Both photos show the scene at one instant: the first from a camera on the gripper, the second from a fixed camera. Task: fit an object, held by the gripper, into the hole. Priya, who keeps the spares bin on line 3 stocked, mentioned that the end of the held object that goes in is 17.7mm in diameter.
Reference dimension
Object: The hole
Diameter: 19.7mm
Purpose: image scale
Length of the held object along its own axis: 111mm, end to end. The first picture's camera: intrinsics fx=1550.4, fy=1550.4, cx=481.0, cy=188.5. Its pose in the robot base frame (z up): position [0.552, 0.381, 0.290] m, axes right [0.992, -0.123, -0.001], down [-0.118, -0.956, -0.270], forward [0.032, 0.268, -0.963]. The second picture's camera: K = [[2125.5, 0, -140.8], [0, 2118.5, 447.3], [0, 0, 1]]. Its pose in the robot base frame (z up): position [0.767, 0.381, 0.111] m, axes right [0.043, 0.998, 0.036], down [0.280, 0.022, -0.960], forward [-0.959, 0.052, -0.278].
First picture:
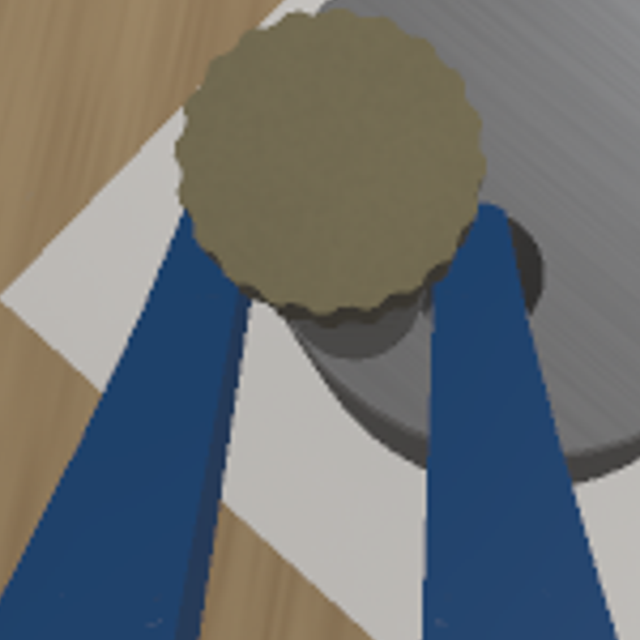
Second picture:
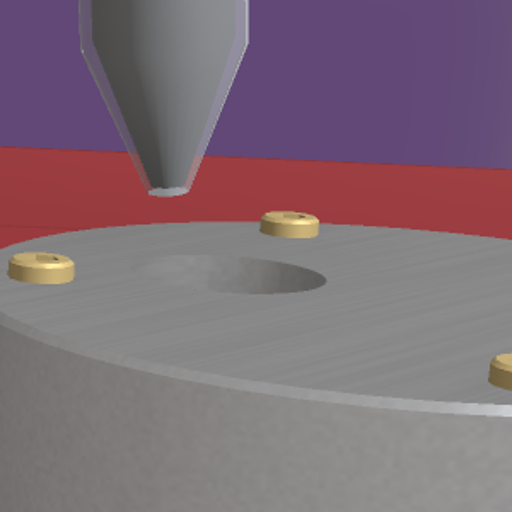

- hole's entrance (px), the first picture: (477, 274)
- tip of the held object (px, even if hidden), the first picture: (356, 303)
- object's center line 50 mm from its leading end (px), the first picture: (349, 261)
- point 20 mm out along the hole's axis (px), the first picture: (476, 241)
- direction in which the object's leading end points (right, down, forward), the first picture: [-0.06, 0.17, 0.98]
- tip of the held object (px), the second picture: (168, 191)
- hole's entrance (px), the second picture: (228, 273)
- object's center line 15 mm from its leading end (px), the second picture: (164, 53)
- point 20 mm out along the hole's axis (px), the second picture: (245, 75)
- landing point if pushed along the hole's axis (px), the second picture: (164, 240)
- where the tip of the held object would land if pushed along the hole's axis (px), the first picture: (359, 311)

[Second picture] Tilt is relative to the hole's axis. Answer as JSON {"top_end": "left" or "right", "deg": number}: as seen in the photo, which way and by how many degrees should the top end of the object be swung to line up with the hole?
{"top_end": "right", "deg": 6}

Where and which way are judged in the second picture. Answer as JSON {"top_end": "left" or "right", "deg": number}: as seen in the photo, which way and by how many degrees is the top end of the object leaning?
{"top_end": "left", "deg": 6}

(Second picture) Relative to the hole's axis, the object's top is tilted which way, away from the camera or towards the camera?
towards

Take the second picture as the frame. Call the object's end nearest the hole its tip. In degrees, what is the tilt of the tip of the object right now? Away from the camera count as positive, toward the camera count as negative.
+4°

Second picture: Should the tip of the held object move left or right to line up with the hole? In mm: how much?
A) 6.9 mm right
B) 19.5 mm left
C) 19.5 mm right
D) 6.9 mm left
A

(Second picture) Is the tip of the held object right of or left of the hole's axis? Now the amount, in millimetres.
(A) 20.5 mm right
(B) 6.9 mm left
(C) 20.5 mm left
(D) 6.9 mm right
B

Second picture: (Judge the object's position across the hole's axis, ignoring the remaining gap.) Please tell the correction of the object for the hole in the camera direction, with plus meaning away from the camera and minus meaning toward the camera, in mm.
-16.5 mm

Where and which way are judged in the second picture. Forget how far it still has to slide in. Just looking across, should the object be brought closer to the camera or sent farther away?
closer
